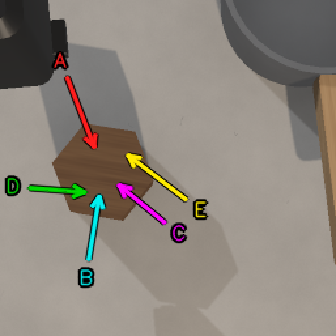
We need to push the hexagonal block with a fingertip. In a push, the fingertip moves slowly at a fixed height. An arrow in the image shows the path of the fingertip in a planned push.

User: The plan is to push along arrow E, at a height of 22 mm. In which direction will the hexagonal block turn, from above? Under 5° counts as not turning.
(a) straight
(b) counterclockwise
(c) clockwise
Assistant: b
